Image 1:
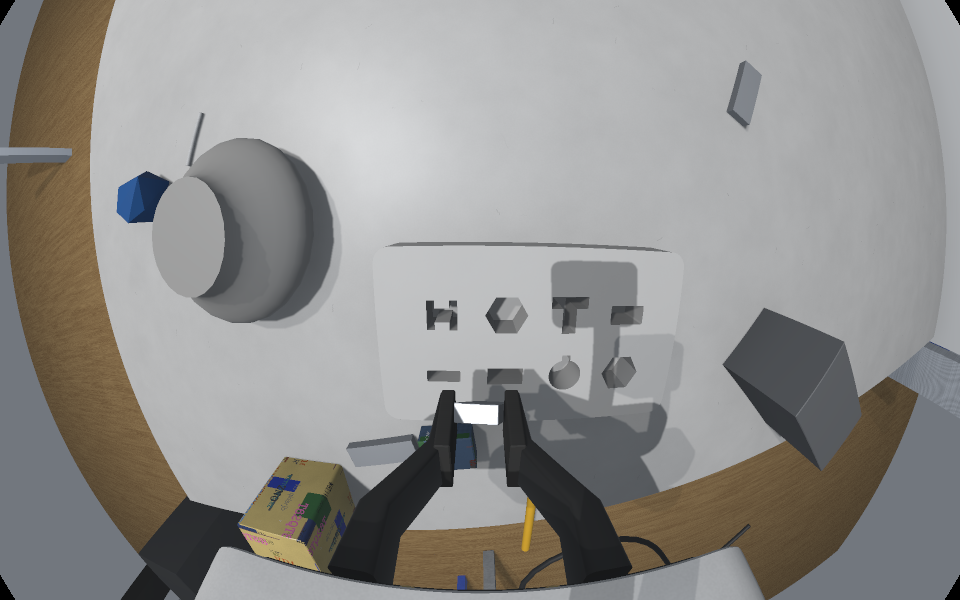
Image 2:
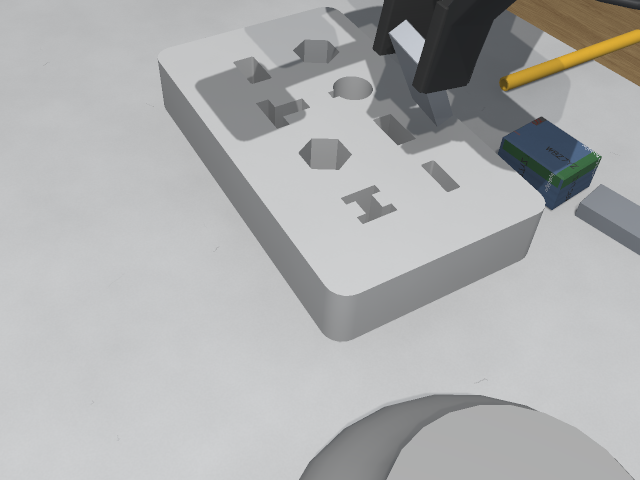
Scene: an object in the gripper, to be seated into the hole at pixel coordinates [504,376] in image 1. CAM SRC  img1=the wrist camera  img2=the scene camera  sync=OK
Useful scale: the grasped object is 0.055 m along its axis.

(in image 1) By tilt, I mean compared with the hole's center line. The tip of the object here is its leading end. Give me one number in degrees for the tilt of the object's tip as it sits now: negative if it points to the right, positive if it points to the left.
-7°
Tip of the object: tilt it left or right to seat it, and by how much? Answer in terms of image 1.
Left by 7°
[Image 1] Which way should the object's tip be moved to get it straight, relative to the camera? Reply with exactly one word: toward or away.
toward
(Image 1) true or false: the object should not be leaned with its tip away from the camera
true
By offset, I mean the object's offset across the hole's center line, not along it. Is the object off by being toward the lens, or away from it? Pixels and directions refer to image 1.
Away from the lens, 14 mm.
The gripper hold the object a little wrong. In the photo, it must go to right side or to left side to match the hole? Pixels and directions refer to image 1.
Right side
